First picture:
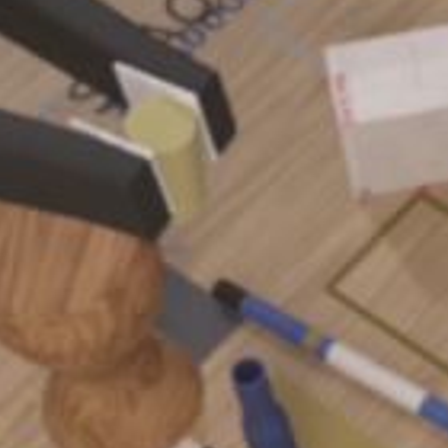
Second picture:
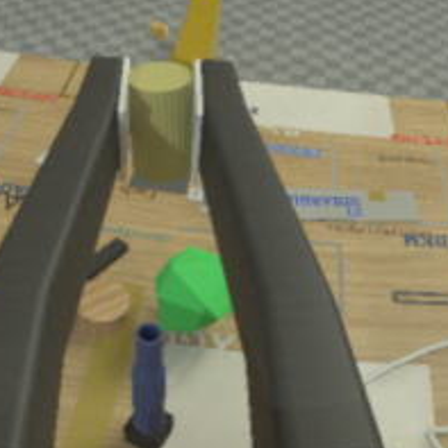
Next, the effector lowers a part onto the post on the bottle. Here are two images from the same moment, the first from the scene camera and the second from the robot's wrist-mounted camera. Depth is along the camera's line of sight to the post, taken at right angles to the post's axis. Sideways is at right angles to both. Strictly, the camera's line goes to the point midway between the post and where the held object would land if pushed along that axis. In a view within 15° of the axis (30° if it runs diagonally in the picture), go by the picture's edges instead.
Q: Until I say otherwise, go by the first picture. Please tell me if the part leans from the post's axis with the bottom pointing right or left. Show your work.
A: Bottom at [172, 196]
20 mm back along its center line: [163, 146]
If it were straight, that would be at [154, 146]
The difference has a component of 8.7 px right
At about 4.26 px/mm, that's 8.7 / 4.26 = 2.0 mm
Its tail end leans asin(2.0 / 20) = 6° that way, so its bottom points left
Final answer: left
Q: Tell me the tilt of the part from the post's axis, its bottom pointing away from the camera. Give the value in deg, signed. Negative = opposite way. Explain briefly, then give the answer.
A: If it were straight, the part would be seen about 38° from end-on
It's seen about 36° from end-on
Its tail end leans 38 - 36 = 2° towards the camera, so its bottom points away from the camera
Final answer: 2
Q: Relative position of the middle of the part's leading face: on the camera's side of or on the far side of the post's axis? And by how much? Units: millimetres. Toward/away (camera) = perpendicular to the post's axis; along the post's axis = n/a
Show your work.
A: The first picture: bottom at [172, 196], post at [247, 371]
The second picture: bottom at [162, 165], post at [149, 333]
Let g be the gap along the axis, d the offset away from the first picture's camera, and s the offset to the right in the first picture
s ≈ -3.8 mm
In the first picture it looks 46.2 mm out along the axis: 0.54 g + 0.84 d = 46.2
In the second picture it looks 46.8 mm out along the axis: 0.56 g - 0.61 d + 0.56 s = 46.8
Solving: g = 86.6 mm, d = -0.7 mm
Final answer: camera's side, 0.7 mm
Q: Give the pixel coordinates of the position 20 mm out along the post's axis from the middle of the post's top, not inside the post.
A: [234, 333]
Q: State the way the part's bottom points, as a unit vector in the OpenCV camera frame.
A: [-0.07, 0.44, 0.89]
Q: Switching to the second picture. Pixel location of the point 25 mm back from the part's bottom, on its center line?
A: [159, 88]
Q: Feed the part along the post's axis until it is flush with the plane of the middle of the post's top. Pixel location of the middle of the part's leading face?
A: [158, 337]
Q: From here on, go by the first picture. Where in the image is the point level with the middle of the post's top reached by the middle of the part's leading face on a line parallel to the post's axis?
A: [235, 378]
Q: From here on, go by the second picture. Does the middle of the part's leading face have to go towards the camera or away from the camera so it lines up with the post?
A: away
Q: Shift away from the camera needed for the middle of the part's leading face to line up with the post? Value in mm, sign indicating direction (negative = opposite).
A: 2.0
